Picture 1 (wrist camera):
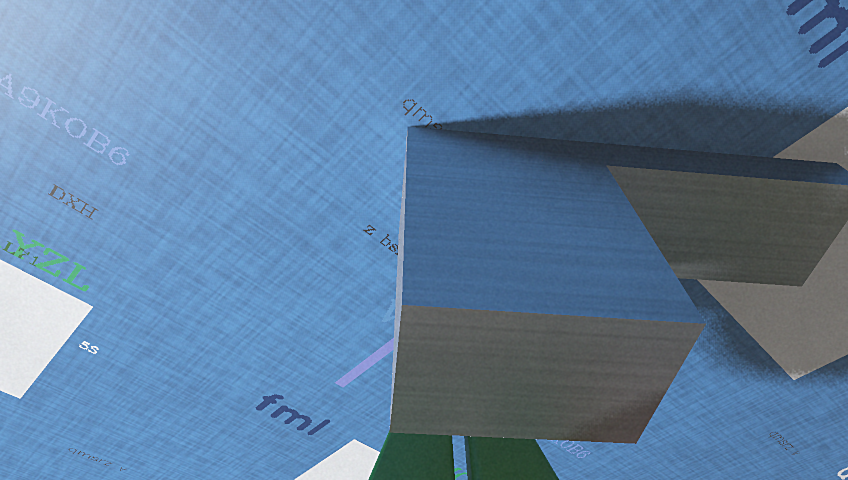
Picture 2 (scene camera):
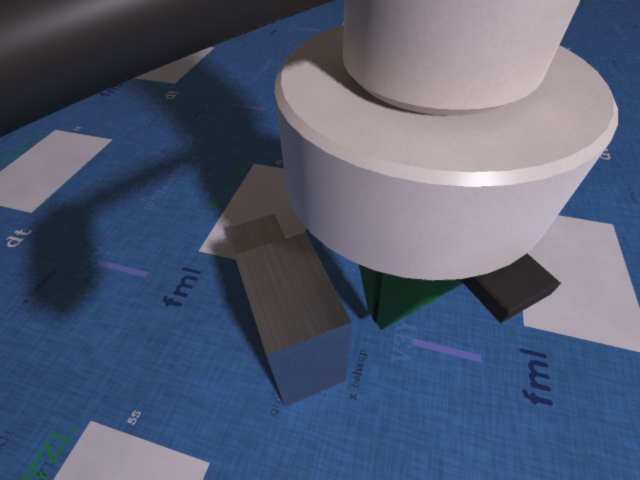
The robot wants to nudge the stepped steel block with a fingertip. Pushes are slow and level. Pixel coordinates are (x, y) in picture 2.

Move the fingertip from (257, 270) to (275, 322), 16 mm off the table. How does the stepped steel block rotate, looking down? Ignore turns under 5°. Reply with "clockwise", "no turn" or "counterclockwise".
counterclockwise
